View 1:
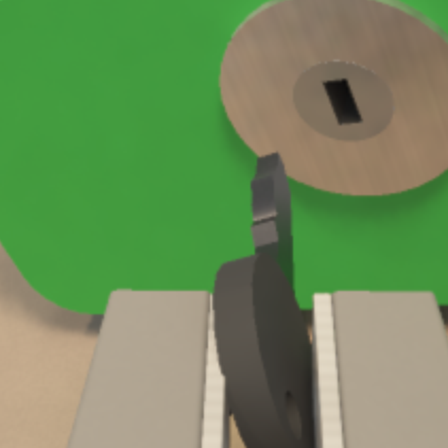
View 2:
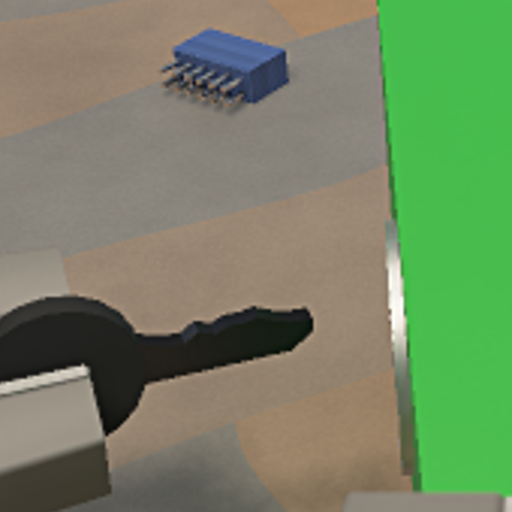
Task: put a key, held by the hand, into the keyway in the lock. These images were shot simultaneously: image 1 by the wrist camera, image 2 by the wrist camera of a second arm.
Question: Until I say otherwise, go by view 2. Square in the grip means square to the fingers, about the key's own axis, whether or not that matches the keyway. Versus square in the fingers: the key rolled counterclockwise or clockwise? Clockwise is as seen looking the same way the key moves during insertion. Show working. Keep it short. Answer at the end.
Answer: Across its tip, its midline runs from (310, 312) to (311, 325)
Square in the fingers, that would run from (310, 314) to (310, 323)
So it's rolled about 20° counterclockwise
Final answer: Counterclockwise
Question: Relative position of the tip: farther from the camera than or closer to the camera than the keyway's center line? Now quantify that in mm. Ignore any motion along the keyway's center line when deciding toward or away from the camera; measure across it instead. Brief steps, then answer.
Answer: View 2: tip at (310, 319), keyway at (392, 347)
View 1: tip at (270, 160), keyway at (342, 102)
Let g be the gap along the axis, d the offset away from view 2's camera, and s the offset downward in view 2
s ≈ -4.2 mm
In view 2 it looks 9.9 mm out along the axis: 1.0 g = 9.9
In view 1 it looks 8.9 mm out along the axis: 0.65 g + 0.7 d + 0.31 s = 8.9
Solving: g = 9.9 mm, d = 5.4 mm
Final answer: Farther, 5.4 mm
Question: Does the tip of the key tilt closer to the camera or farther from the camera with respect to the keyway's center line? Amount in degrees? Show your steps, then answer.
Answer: If it were straight, the key would be seen about 93° from end-on
It's seen about 79° from end-on
Its rear end leans 93 - 79 = 14° closer to the camera, so its tip points farther from the camera
Final answer: Farther, 14 deg
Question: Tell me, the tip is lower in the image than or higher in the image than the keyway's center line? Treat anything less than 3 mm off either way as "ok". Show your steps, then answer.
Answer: Tip at (310, 319), keyway at (392, 347)
Gap along the axis ≈ 9.9 mm
Pushed straight in, it lands at (390, 312)
Its miss has a component of 34.5 px up in the image
Scale that way ≈ 8.18 px/mm
Offset = 34.5 / 8.18 = 4.2 mm
Final answer: Higher
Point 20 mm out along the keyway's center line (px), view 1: (307, 220)
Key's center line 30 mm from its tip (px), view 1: (272, 361)
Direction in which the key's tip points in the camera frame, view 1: [0.06, -0.54, 0.84]
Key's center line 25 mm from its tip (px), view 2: (106, 365)
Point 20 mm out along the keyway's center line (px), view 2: (226, 360)
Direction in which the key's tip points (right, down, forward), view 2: [0.92, -0.19, 0.34]
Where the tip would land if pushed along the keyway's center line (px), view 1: (289, 107)
